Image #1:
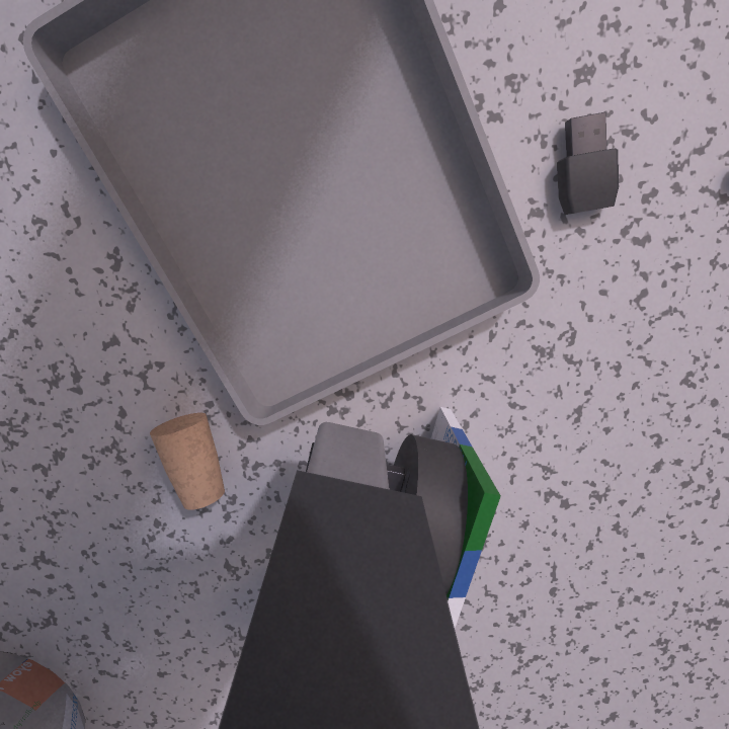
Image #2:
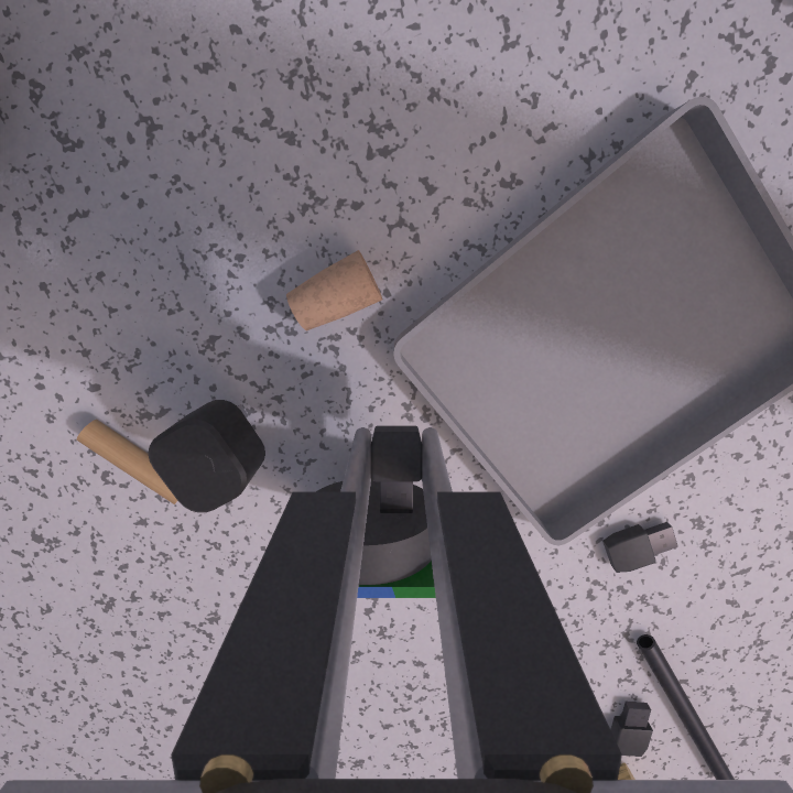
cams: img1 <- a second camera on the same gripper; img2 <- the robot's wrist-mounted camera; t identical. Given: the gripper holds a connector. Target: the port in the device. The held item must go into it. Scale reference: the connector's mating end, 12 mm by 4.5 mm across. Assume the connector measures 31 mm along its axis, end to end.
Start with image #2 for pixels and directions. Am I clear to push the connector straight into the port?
Yes. It's lined up and straight, so guide it straight in.
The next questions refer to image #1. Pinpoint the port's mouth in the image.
[404, 488]
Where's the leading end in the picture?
[400, 487]
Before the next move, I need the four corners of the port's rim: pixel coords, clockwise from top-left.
[408, 467], [410, 474], [400, 508], [399, 500]
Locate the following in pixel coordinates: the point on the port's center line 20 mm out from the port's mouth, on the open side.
[343, 475]
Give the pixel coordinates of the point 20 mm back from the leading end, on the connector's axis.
[339, 474]
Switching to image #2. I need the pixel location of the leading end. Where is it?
[396, 506]
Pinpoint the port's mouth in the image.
[396, 509]
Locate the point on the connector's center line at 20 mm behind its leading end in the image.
[396, 456]
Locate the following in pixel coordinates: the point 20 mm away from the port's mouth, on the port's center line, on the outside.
[396, 460]
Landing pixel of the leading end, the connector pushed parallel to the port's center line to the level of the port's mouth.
[396, 510]
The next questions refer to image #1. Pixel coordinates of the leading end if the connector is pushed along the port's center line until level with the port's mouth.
[404, 488]
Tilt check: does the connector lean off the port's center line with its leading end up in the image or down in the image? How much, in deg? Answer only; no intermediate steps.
0.0°
